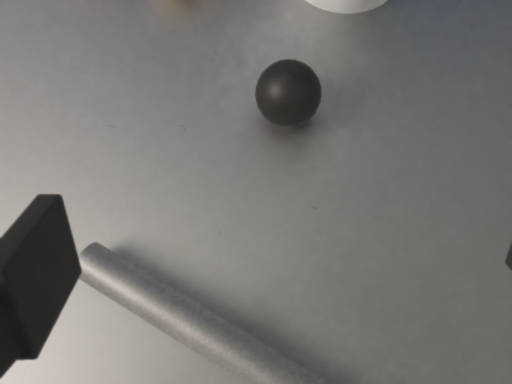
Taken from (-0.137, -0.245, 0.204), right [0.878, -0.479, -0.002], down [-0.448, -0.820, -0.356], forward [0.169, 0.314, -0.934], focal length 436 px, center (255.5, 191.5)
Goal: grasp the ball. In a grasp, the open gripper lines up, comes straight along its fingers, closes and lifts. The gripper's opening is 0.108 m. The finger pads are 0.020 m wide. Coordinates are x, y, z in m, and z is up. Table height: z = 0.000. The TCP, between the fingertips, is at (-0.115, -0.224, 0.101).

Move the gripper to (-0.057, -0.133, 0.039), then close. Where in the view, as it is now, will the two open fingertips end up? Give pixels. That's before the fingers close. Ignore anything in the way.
(176, 46) and (408, 42)

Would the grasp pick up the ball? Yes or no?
No

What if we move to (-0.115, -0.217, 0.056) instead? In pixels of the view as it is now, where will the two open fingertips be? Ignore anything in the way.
(117, 252) and (431, 246)

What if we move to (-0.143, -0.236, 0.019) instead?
(98, 347) and (368, 341)

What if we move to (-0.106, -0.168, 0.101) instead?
(35, 54) and (410, 47)
